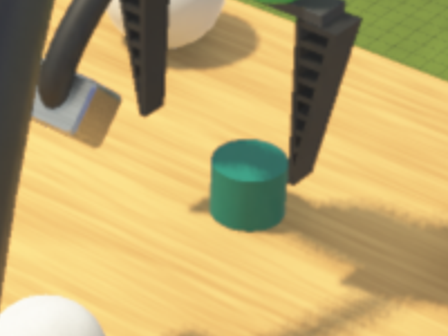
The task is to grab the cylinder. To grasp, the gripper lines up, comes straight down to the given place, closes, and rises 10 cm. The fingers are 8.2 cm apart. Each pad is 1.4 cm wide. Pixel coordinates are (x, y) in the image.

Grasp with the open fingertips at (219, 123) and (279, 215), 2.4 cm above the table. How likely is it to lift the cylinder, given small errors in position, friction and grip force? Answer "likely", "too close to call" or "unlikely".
likely
